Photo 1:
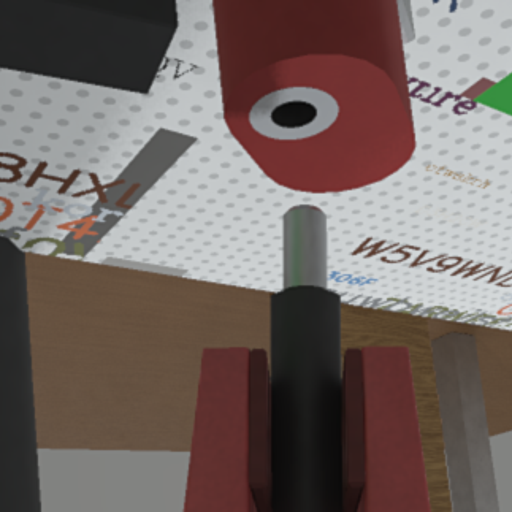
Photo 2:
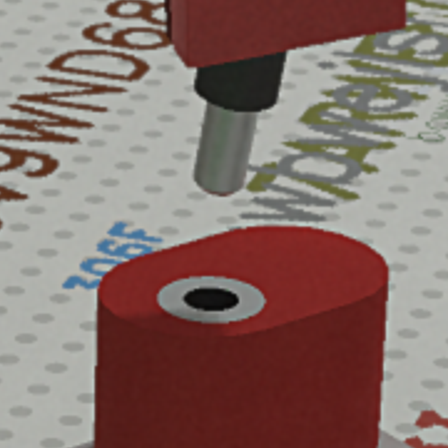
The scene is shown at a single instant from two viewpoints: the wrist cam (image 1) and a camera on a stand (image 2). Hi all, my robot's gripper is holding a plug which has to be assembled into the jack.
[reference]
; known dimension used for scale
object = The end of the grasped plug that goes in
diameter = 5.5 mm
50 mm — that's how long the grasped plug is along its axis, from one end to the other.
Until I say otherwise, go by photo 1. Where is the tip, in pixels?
(304, 210)
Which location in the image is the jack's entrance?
(293, 114)
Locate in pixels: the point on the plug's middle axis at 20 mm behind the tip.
(306, 369)
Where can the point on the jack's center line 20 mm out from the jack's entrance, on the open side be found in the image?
(310, 263)
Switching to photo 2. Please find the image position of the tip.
(216, 187)
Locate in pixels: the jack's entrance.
(211, 299)
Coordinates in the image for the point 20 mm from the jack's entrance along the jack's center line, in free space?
(217, 124)
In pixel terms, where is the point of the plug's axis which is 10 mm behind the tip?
(233, 101)
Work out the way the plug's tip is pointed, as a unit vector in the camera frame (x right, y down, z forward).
[-0.15, 0.87, 0.46]
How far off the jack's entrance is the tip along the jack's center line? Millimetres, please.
12.9 mm
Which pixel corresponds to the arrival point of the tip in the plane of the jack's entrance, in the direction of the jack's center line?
(212, 299)
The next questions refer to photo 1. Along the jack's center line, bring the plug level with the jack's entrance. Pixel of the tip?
(294, 115)
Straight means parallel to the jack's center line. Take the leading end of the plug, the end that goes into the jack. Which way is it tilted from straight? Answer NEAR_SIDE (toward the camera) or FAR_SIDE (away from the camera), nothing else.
NEAR_SIDE
